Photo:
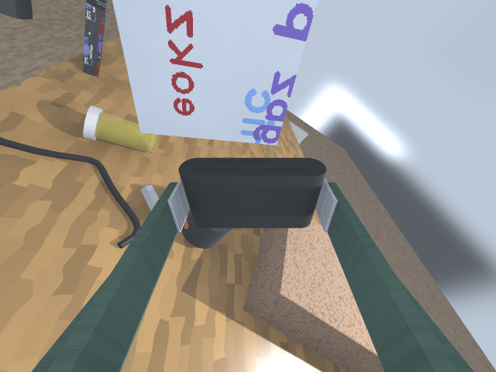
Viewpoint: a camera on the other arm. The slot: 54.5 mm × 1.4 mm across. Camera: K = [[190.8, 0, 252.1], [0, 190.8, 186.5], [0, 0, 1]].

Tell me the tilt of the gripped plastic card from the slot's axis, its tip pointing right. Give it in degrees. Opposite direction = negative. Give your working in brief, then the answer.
Tip at (213, 139)
30 mm back along its center line: (218, 51)
If it were straight, that would be at (201, 49)
The difference has a component of 17.0 px right
At about 3.28 px/mm, that's 17.0 / 3.28 = 5.2 mm
Its back end leans asin(5.2 / 30) = 10° that way, so its tip points left
Answer: -10
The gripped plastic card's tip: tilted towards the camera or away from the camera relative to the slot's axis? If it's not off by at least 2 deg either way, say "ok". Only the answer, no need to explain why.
ok
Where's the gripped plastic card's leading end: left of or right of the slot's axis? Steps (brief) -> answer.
Tip at (213, 139), slot at (249, 168)
Gap along the axis ≈ 15.7 mm
Pushed straight in, it lands at (218, 170)
Its miss has a component of 31.4 px left
Scale that way ≈ 2.15 px/mm
Offset = 31.4 / 2.15 = 14.6 mm
Answer: Left
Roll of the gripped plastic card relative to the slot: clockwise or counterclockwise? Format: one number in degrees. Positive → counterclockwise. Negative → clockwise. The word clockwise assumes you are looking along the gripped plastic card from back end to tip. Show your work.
Across its tip, its midline runs from (145, 133) to (273, 144)
Matched to the slot, that would run from (148, 129) to (274, 149)
So it's rolled about 8° counterclockwise
Answer: 8
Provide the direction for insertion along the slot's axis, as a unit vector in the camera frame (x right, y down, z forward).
[0.00, 0.76, 0.65]
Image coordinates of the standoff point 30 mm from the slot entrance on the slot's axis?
(248, 101)
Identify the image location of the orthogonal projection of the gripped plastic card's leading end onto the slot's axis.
(249, 137)
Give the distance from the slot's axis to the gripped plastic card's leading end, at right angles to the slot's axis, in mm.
14.6 mm
